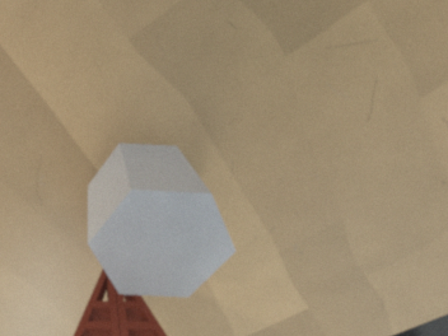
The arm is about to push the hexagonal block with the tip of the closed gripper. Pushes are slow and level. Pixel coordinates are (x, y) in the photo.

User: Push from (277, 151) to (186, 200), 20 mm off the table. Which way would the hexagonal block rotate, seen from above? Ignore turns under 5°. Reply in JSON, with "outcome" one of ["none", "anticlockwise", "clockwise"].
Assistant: {"outcome": "none"}
